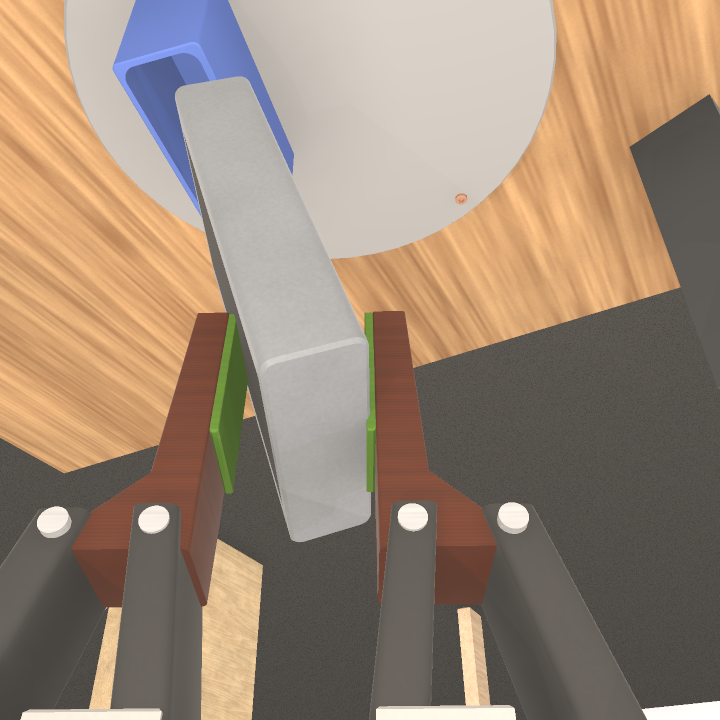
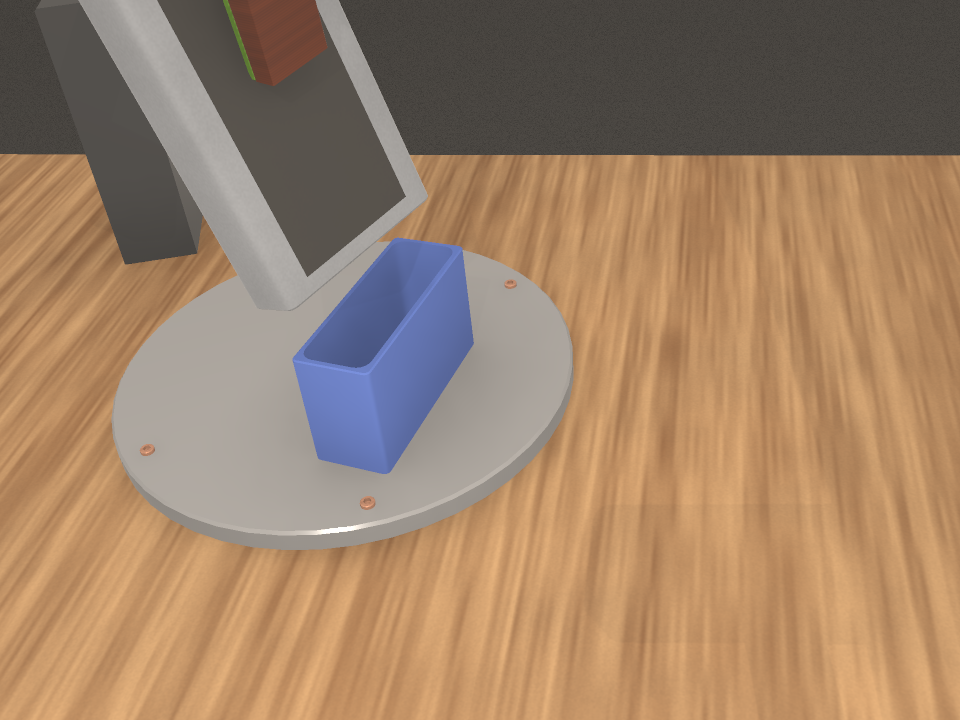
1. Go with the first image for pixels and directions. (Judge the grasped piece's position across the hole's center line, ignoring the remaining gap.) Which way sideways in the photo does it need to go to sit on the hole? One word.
left

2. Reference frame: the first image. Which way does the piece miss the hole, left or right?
right

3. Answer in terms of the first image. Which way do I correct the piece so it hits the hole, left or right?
left

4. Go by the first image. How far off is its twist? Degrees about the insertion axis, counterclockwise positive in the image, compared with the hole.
-15.4

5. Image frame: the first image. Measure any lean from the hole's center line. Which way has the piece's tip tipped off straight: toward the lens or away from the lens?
Away from the lens, by 9.7°.

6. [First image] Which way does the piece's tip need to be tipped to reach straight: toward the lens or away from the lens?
Toward the lens, by 9.7°.

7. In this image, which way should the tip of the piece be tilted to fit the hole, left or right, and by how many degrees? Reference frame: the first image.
Right, 15.5 degrees

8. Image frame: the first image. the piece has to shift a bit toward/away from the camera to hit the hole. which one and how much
away, 5 mm

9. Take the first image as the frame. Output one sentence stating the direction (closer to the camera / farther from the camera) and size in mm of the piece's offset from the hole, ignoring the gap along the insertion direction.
The piece is 5 mm closer to the camera.
